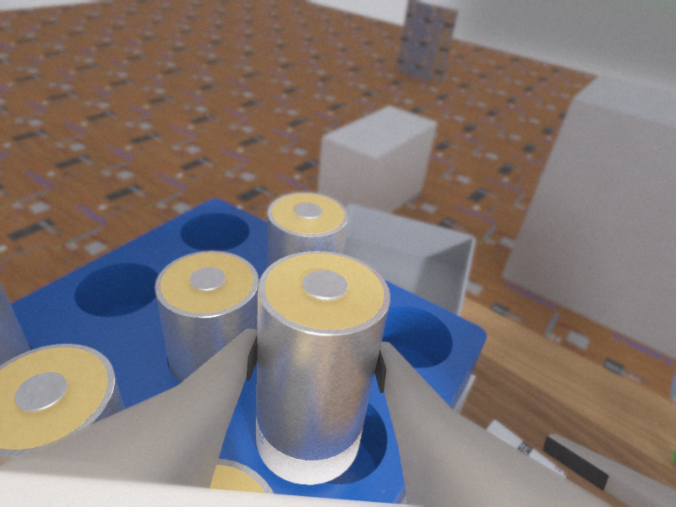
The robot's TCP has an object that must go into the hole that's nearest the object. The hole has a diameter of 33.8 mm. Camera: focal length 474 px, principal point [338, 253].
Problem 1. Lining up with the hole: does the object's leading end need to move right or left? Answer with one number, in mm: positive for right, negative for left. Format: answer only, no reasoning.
9
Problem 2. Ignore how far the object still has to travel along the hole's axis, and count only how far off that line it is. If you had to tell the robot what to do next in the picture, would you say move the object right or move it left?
I'd say move it right.
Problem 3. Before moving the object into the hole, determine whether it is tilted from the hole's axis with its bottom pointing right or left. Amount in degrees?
0 deg
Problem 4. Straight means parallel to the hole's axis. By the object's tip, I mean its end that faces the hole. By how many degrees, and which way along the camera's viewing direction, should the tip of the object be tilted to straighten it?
3° away from the camera
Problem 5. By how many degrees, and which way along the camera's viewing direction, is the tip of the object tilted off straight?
3° toward the camera
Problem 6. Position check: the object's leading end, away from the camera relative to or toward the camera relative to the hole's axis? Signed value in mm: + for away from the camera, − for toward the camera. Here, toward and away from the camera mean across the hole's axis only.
-3
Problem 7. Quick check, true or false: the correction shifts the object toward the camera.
False
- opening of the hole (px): [336, 433]
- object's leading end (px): [308, 435]
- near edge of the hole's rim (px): [331, 483]
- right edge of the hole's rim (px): [387, 440]
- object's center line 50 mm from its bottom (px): [321, 320]
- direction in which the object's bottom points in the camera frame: [-0.10, 0.82, 0.56]
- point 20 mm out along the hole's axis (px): [342, 396]
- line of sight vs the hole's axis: 32 deg
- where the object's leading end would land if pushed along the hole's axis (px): [307, 439]
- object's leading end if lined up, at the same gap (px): [337, 429]
